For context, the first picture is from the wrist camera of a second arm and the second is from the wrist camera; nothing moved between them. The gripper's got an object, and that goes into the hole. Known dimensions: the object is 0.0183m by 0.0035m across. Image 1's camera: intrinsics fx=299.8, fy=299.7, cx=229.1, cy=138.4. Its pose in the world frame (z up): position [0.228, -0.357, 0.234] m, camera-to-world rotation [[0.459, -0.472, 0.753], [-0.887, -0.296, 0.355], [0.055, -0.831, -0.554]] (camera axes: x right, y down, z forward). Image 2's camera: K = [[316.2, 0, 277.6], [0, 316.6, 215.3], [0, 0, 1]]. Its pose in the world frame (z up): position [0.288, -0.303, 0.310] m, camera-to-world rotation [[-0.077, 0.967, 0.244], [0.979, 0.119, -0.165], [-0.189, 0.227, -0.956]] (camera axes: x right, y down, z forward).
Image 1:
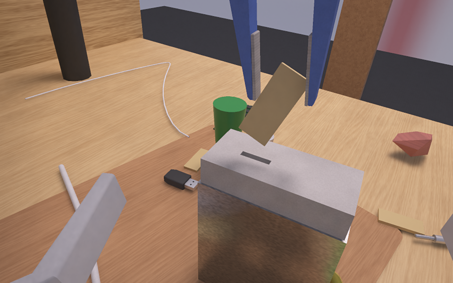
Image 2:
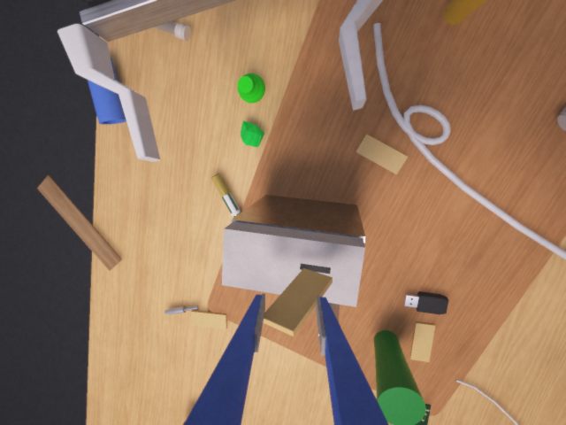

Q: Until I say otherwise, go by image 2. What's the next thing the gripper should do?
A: Tilt the object's rear end 20° right and 20° towards the camera, pivoting on its tip. Turn it 4° clockwise, as seen from its rear end. Shift the object 2.3 mm left and 3.7 mm away from the camera. Then push it straight in.

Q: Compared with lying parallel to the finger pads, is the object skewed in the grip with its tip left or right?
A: Right
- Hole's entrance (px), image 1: (255, 157)
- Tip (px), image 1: (252, 136)
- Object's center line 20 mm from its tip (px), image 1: (271, 107)
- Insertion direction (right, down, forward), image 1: [-0.05, 0.83, 0.55]
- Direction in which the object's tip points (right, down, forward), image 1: [-0.51, 0.77, 0.40]
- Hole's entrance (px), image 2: (315, 268)
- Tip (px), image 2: (317, 274)
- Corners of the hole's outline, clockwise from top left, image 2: (300, 263), (330, 267), (330, 274), (299, 269)
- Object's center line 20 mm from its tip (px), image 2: (300, 296)
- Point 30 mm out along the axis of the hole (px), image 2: (310, 290)
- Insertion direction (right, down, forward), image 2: [0.19, -0.23, 0.96]
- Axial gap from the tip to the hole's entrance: 16.7 mm
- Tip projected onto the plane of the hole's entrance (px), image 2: (319, 263)
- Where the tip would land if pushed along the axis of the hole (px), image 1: (249, 159)
